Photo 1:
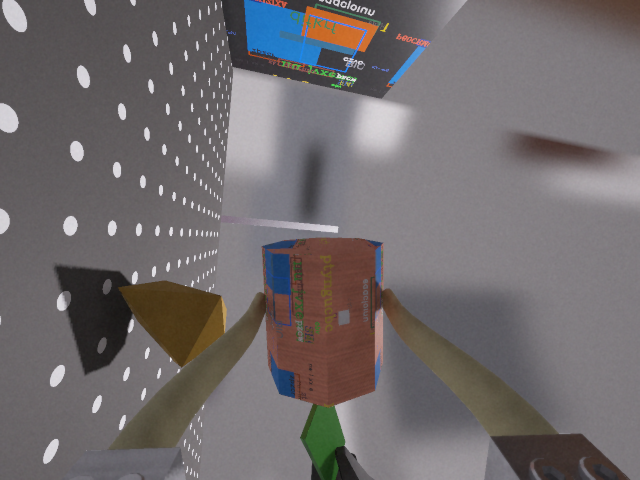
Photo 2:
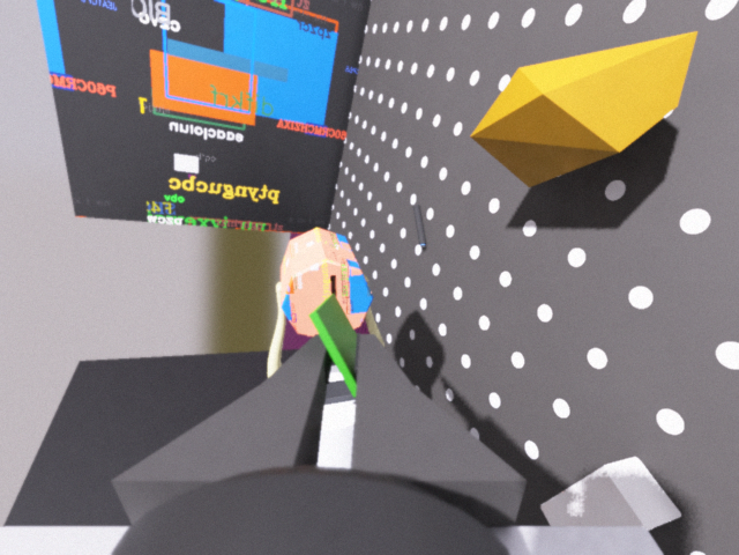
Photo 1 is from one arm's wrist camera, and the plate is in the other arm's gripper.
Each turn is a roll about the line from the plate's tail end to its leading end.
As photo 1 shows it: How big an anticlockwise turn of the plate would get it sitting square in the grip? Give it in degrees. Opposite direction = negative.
29
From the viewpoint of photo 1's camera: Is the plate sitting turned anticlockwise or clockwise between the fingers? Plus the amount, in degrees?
Clockwise, 29°
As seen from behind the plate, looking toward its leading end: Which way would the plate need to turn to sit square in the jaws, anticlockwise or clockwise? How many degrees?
Clockwise, 29°
